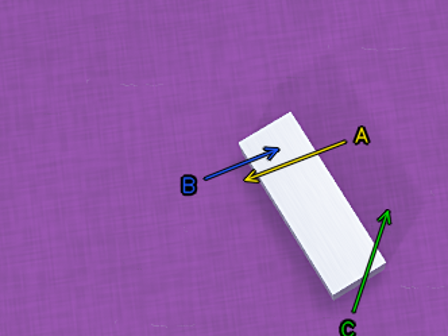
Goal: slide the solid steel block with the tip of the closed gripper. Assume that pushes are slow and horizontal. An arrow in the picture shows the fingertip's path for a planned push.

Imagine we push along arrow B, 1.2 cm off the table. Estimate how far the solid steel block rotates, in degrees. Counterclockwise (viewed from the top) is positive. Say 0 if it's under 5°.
-20

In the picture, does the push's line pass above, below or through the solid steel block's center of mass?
Above it

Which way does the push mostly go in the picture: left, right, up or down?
right
